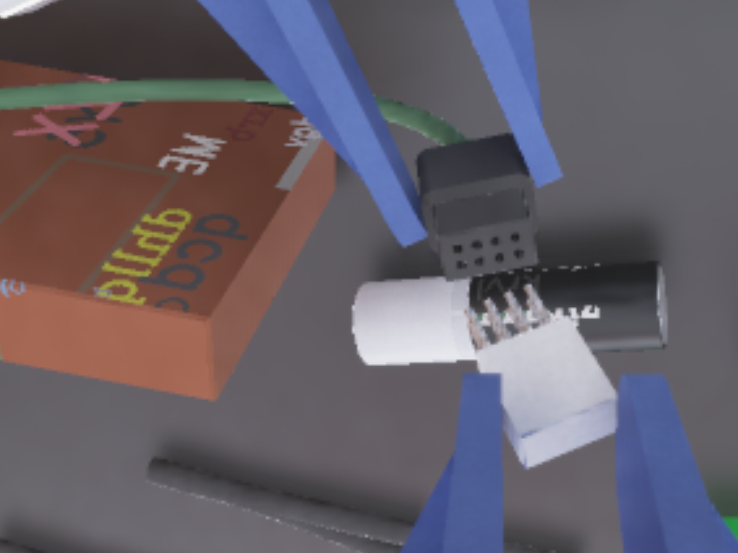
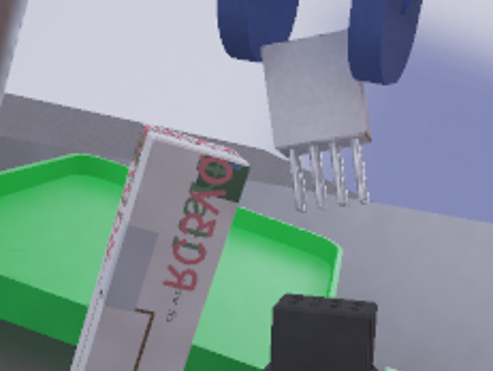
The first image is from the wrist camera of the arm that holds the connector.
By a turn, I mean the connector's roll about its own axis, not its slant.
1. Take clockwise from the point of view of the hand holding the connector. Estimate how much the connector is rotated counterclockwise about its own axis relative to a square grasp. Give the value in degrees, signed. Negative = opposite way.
7
